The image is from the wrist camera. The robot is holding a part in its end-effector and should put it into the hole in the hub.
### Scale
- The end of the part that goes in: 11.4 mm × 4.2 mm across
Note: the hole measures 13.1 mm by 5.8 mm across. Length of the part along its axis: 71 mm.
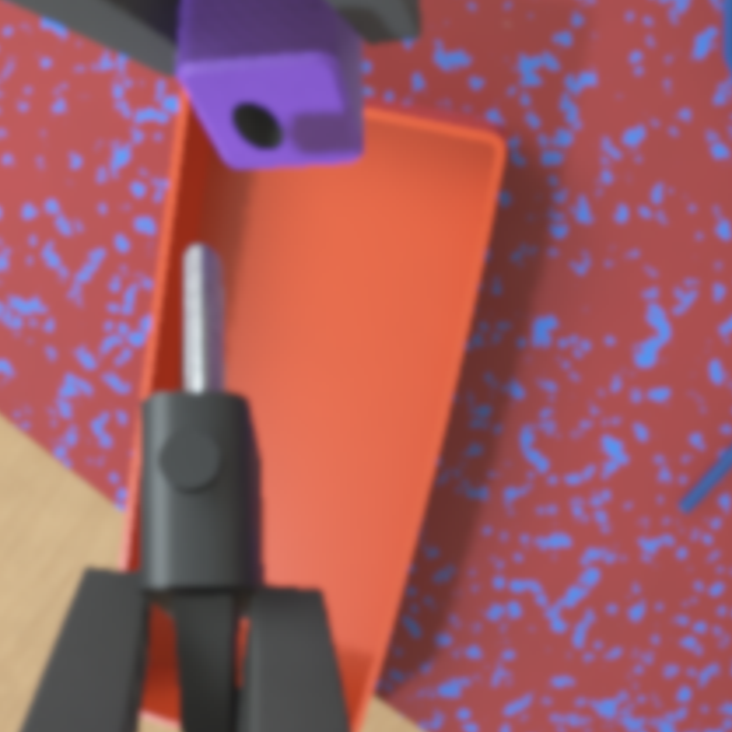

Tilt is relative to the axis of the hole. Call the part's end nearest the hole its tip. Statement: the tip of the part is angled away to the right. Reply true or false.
false
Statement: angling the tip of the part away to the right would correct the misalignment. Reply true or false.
true
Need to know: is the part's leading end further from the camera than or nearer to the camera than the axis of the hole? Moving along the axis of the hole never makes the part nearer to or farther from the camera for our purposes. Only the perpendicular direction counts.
further
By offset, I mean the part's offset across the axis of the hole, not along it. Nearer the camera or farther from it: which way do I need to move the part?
Nearer the camera.
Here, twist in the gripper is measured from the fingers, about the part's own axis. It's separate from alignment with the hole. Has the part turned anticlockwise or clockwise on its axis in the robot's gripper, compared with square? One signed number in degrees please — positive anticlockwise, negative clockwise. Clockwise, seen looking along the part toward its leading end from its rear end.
7
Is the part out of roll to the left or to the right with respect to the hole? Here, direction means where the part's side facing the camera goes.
right
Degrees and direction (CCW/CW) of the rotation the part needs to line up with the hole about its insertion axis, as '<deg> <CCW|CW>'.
9 CCW
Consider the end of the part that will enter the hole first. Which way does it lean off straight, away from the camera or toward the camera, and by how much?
Away from the camera, 6°
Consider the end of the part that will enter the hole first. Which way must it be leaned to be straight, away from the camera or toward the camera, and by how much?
Toward the camera, 6°
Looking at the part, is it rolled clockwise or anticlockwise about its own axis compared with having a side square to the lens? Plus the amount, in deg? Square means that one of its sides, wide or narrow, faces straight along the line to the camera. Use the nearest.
anticlockwise, 6 degrees
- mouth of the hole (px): [258, 127]
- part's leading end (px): [204, 265]
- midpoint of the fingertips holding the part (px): [199, 624]
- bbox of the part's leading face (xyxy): [186, 245, 221, 284]
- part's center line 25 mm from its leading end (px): [207, 477]
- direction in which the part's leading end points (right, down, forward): [0.00, -0.91, 0.41]
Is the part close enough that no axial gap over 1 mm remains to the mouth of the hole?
no
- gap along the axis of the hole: 17 mm
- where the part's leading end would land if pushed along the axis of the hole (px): [211, 136]
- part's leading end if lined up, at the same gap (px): [253, 259]
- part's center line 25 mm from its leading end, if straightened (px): [191, 481]
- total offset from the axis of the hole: 6 mm
